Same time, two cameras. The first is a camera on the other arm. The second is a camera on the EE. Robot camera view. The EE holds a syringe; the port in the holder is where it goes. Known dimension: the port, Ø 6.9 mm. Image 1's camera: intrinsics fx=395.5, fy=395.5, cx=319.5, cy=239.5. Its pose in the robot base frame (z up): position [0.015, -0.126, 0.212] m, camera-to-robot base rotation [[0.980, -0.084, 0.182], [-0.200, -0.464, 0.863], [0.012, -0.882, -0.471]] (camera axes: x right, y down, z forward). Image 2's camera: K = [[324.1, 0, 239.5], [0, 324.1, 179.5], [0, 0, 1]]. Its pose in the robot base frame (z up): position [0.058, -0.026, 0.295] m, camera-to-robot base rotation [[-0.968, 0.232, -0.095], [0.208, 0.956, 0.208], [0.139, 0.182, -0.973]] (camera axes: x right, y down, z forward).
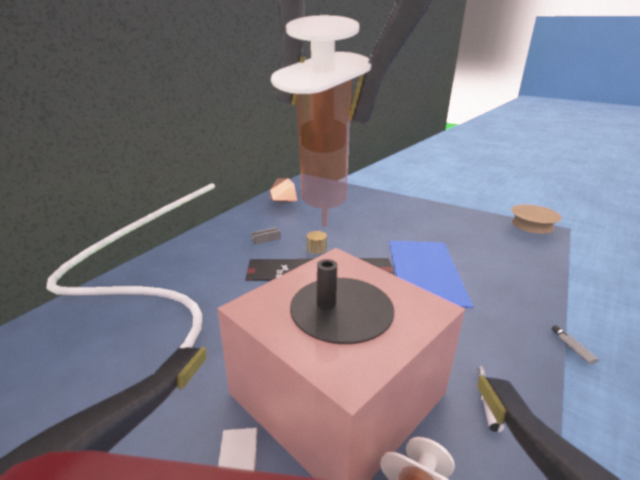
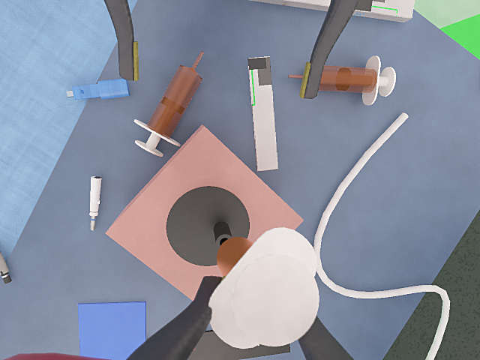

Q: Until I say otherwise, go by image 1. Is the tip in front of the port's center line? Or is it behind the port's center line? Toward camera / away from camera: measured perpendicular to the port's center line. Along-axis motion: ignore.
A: in front
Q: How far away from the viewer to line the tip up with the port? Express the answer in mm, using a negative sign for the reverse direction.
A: 4
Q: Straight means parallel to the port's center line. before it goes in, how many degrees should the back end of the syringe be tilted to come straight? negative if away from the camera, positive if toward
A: -14.7°
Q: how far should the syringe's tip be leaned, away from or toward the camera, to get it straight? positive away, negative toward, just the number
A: -14.7°
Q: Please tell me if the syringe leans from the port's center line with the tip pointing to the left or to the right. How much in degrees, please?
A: 1.3° right
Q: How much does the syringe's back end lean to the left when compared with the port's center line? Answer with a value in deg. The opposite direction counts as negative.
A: 1.3
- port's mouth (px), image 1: (327, 264)
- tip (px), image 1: (324, 225)
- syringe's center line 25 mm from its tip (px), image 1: (324, 184)
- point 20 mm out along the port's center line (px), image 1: (328, 231)
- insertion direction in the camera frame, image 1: [-0.01, 0.88, 0.47]
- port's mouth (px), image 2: (224, 242)
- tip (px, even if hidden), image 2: (232, 252)
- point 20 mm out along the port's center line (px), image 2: (228, 255)
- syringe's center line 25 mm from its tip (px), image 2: (239, 259)
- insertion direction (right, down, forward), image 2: [-0.14, -0.18, 0.97]
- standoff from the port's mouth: 26 mm
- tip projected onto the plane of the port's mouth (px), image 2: (227, 236)
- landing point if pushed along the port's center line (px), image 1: (323, 268)
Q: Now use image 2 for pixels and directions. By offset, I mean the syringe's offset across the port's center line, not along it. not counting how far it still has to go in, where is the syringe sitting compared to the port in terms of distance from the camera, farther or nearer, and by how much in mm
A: nearer, 4 mm
